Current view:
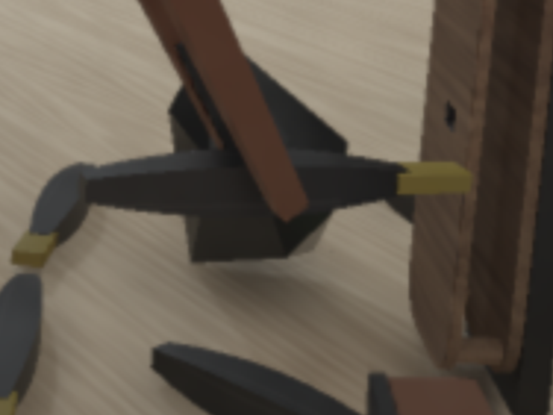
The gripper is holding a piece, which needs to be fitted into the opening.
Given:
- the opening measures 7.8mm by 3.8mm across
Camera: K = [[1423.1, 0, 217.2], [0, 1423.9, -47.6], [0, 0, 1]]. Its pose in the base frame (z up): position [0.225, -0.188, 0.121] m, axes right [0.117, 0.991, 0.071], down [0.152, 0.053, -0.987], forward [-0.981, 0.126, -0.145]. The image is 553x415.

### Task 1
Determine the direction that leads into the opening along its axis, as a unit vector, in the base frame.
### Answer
[0.07, 1.00, 0.00]
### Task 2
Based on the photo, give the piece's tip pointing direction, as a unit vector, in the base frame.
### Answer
[-0.22, 0.97, -0.01]
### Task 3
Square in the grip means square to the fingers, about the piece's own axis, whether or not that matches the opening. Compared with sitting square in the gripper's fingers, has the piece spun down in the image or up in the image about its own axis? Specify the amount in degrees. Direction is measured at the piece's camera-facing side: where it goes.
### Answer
Unclear from this view: probably between 20° up and 12° down. A closer look or another angle would help.
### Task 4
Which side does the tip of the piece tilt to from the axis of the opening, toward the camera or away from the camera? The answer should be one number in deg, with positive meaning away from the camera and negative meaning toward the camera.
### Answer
16
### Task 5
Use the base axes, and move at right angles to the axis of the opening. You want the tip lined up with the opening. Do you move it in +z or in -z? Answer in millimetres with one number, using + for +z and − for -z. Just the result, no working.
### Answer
5.3
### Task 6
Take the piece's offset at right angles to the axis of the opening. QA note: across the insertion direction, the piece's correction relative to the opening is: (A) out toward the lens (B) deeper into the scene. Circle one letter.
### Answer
B
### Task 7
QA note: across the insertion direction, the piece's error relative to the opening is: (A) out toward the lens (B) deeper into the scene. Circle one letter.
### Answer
A
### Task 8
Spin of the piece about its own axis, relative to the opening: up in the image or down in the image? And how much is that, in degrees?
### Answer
Unclear from this view: somewhere between 27° up and 5° down. I'd look again from closer, or from another side.
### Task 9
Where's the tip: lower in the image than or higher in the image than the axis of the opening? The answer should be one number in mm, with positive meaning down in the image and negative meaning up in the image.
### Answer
10.9
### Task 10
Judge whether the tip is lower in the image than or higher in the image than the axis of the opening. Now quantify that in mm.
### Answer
lower, 10.9 mm
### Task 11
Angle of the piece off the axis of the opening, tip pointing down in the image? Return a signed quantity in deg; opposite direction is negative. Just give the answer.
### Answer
-4
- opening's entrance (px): (450, 116)
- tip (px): (461, 176)
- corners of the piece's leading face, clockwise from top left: (452, 160), (473, 173), (470, 193), (449, 179)
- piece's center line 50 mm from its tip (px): (196, 183)
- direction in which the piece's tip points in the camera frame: [0.94, 0.03, 0.35]
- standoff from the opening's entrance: 2.2 mm
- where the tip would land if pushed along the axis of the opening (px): (473, 177)
